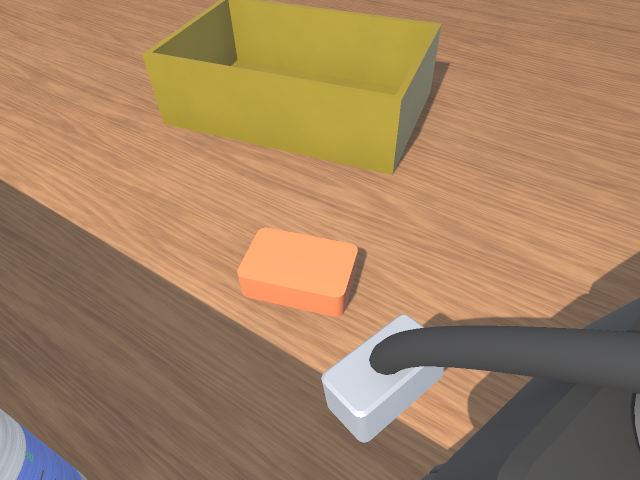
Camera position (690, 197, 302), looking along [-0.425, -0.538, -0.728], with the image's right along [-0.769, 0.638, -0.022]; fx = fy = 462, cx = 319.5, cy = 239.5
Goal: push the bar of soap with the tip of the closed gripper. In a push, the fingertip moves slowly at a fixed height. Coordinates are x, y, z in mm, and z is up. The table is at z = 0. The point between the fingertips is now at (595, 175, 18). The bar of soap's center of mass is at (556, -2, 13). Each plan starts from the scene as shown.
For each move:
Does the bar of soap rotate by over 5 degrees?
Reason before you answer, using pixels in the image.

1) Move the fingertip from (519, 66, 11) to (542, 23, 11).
Center of mass: (299, 270)
Path: (391, 298) to (332, 281)
The line of the push goes through the center of mass.
That leaves almost no lever to turn it.
Answer: No

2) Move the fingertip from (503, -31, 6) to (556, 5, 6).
Center of mass: (299, 270)
Path: (325, 226) to (304, 280)
Looking along the push, its line passes 6 mm left of the center of mass.
Pushing on the left turns it clockwise.
Answer: Yes
